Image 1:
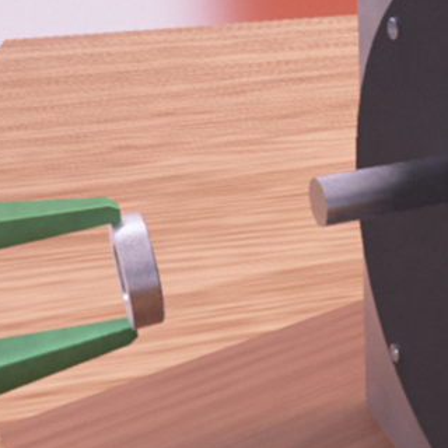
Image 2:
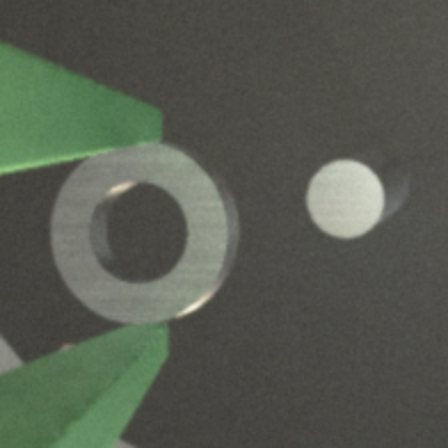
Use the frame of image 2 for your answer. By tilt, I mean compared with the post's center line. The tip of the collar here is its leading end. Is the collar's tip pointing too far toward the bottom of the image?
Yes
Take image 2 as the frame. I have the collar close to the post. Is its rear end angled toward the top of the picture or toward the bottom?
Top
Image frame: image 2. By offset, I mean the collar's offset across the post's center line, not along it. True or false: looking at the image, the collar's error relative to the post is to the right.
False
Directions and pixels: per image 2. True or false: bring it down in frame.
False
